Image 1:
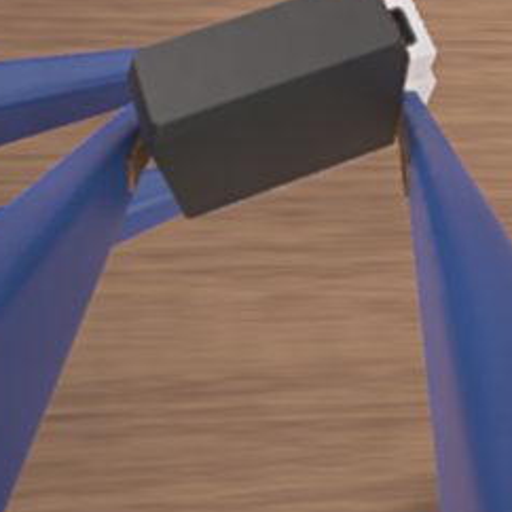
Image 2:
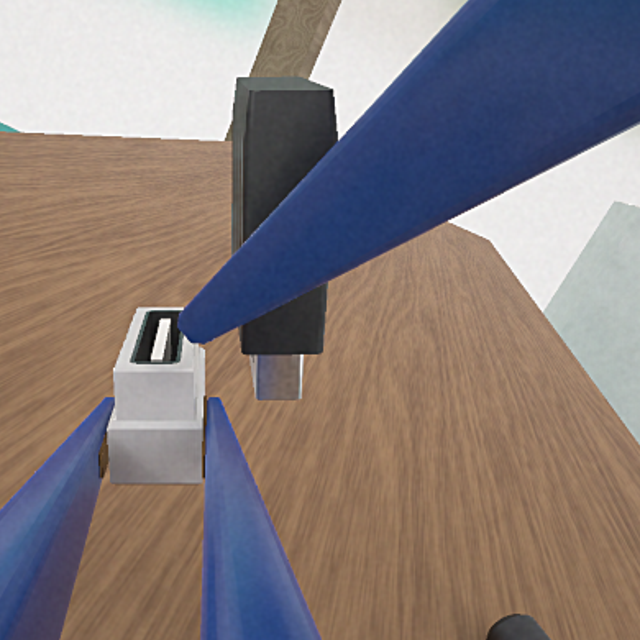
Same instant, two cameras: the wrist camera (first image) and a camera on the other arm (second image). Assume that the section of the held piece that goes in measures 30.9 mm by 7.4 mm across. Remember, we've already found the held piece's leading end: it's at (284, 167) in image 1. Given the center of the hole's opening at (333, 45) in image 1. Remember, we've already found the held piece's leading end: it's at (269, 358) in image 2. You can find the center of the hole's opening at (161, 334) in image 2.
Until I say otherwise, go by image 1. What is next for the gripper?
Tilt the held piece's tail end 5° right, pivoting on its tip. Shift the held piece 6 mm right and 27 mm away from the camera. Then slide it straight in.

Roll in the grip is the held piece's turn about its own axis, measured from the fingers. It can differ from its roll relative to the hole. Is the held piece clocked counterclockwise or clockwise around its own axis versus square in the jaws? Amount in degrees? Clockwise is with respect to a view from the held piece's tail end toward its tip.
Counterclockwise, 22°
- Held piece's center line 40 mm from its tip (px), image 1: (269, 68)
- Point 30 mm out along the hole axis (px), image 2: (156, 186)
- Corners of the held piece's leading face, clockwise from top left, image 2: (244, 324), (280, 323), (301, 400), (255, 401)
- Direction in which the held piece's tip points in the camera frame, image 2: [0.01, 0.90, 0.43]
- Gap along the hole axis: 1 mm
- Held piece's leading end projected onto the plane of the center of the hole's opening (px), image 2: (269, 365)
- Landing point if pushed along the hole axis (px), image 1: (284, 170)
